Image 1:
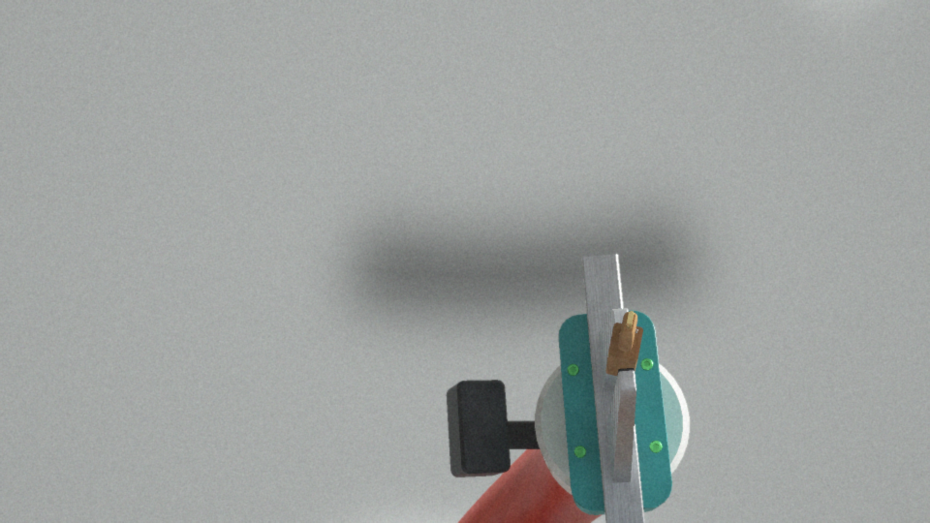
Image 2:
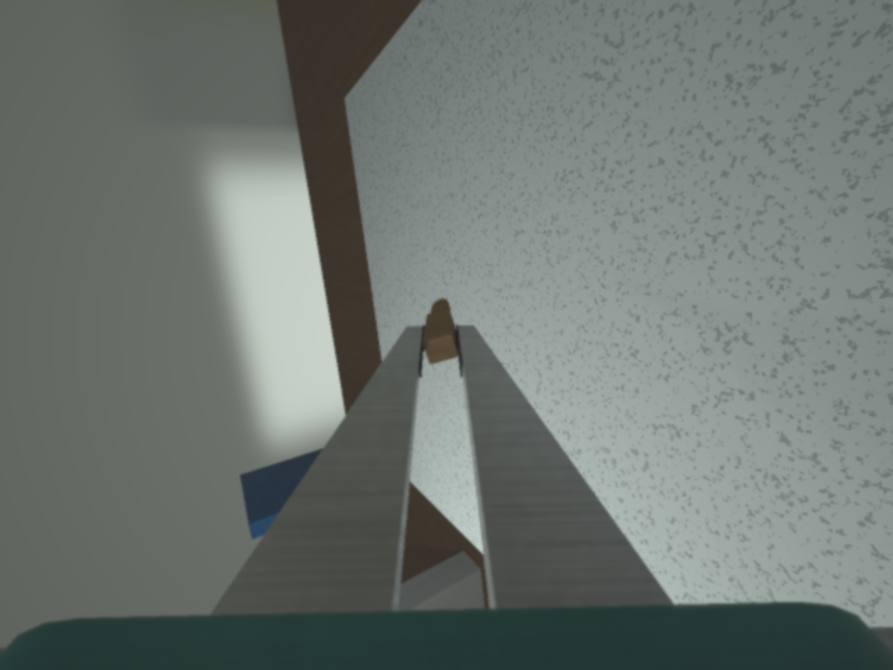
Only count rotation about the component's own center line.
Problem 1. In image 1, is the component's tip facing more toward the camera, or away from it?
Toward

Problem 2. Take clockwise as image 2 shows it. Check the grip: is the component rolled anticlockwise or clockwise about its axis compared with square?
Anticlockwise

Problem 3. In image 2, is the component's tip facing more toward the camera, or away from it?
Away
